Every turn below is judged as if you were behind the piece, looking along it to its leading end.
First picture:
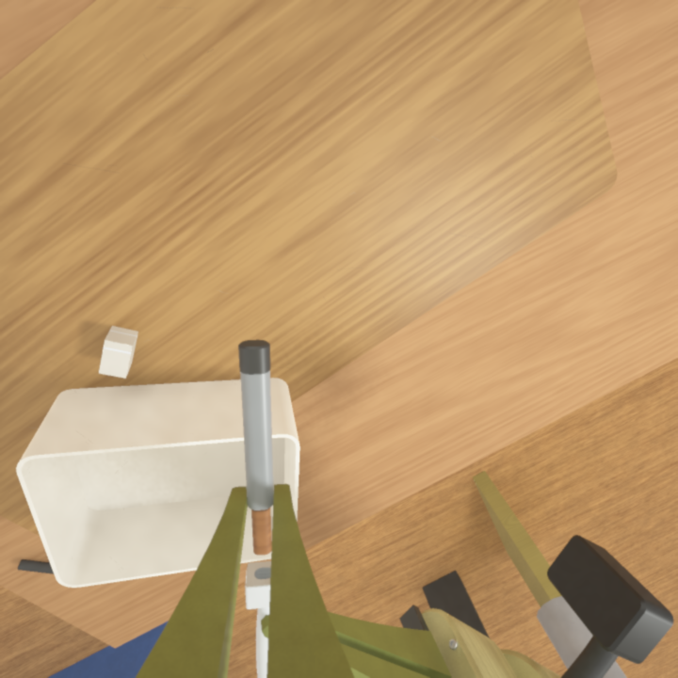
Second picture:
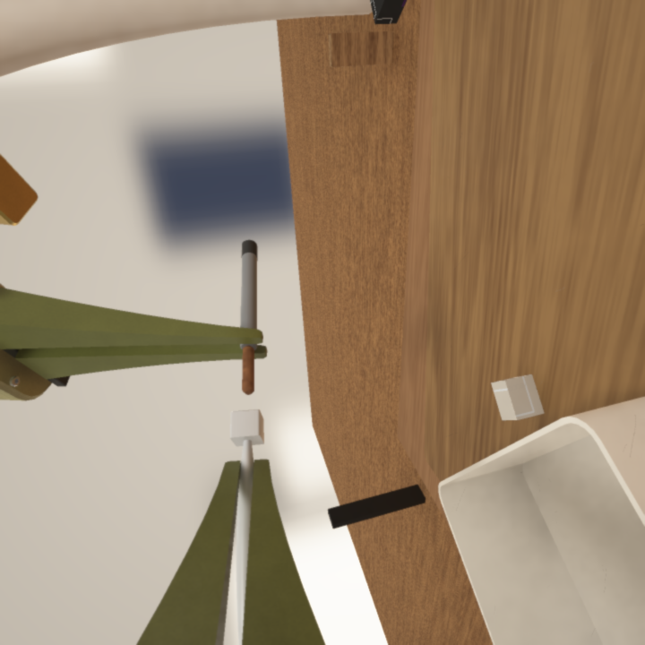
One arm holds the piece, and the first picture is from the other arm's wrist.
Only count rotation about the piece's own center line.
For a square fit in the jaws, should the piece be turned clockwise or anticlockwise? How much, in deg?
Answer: Clockwise, 7°

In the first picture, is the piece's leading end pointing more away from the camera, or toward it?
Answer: Toward
